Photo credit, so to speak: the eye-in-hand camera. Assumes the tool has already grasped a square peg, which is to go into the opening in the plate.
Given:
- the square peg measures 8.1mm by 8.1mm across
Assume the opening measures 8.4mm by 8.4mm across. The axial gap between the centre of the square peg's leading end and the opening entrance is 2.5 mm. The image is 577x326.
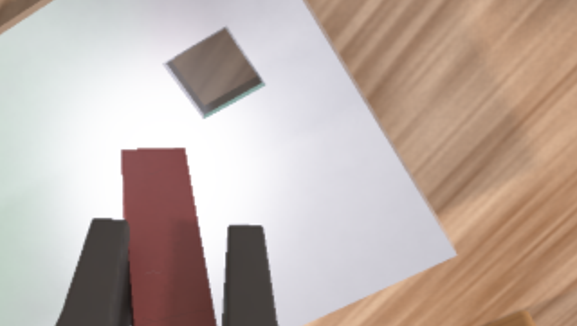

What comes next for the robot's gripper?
Swing the square peg's tail end 6° left, pivoting on its leading end. Turn it 35° counterclockwise, as seen from its tail end. Move the square peg 7.0 mm right and 13.2 mm toward the camera. Then guide it straight in.
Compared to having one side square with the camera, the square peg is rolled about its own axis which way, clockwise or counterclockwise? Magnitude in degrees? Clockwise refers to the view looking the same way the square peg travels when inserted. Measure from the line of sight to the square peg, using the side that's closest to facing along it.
clockwise, 6°
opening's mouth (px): (214, 74)
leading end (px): (153, 174)
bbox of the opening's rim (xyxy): [166, 29, 262, 116]
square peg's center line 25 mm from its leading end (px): (168, 298)
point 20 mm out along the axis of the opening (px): (214, 166)
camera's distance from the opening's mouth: 12.4 cm
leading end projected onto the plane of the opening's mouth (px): (154, 163)
